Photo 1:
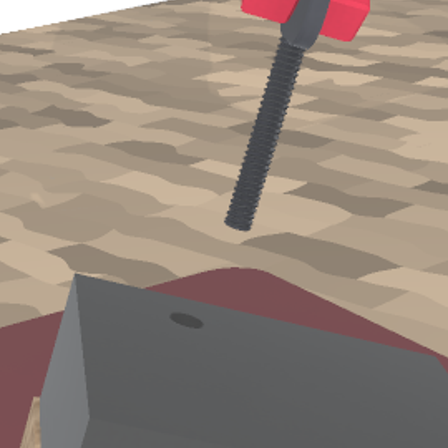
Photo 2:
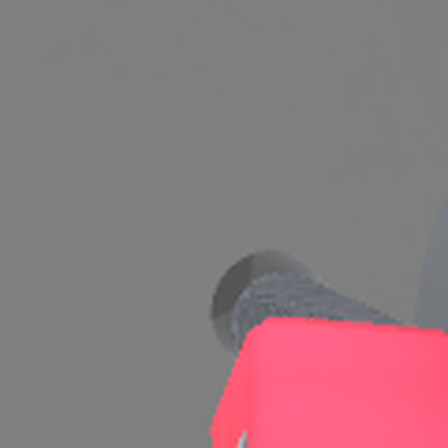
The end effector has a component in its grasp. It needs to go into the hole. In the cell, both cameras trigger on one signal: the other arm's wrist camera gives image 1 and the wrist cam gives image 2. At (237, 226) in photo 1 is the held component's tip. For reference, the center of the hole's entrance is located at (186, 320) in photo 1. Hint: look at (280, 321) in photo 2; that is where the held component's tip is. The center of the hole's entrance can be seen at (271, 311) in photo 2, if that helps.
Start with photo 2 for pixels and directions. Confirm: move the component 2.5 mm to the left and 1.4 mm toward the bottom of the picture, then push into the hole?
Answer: No. That move goes the wrong way. Shift the component 2.5 mm to the right and 1.4 mm toward the bottom of the picture. Then slide it straight in.
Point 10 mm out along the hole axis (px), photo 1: (206, 255)
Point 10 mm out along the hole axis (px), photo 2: (317, 339)
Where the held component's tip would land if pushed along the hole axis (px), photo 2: (212, 279)
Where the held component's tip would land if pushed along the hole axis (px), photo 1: (205, 327)
